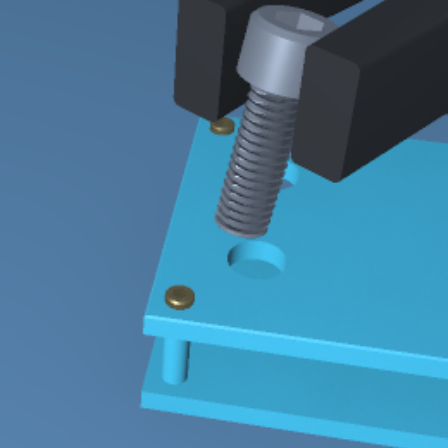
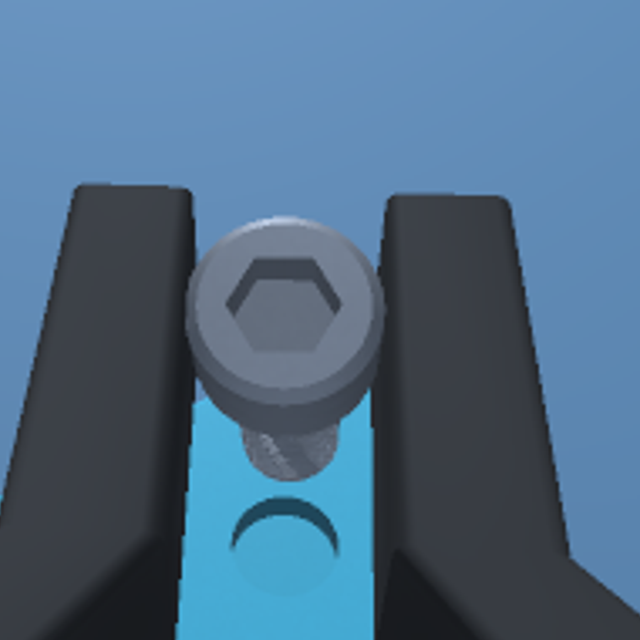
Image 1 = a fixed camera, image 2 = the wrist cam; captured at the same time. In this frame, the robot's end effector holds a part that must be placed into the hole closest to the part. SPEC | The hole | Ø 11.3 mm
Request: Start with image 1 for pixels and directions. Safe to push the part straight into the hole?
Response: Not yet. Swing the part's upper end 9° left and 11° closer to the camera, pivoting on its leading end. Move the part 4 mm right and 5 mm farther from the camera. Then push it straight in.
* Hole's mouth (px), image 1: (257, 259)
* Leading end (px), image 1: (240, 225)
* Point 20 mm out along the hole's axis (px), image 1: (268, 171)
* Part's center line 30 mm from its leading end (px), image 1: (286, 65)
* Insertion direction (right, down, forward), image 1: [-0.02, 0.72, 0.69]
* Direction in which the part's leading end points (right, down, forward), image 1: [-0.20, 0.81, 0.56]
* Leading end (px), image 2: (290, 435)
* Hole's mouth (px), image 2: (284, 545)
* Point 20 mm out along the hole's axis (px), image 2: (288, 453)
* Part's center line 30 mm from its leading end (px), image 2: (285, 336)
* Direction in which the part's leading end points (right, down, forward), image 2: [0.09, 0.40, 0.91]
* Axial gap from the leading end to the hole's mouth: 12 mm
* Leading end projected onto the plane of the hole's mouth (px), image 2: (287, 489)
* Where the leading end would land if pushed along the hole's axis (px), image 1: (234, 275)
